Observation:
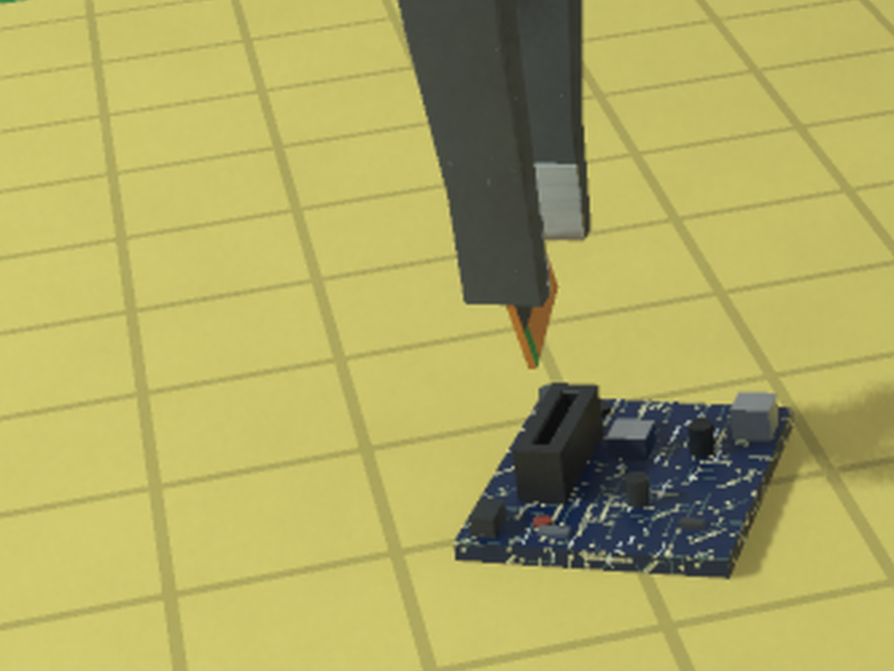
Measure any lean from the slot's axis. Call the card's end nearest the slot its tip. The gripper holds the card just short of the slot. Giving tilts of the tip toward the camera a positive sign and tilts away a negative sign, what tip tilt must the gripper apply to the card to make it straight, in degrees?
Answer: +26°
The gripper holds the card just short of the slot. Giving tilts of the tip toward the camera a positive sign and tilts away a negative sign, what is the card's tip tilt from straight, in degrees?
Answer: -26°
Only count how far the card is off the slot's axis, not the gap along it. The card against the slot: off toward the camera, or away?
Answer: away
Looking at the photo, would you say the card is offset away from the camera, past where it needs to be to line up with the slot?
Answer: Yes
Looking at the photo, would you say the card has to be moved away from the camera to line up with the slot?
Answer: No
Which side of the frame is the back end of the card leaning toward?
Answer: Left
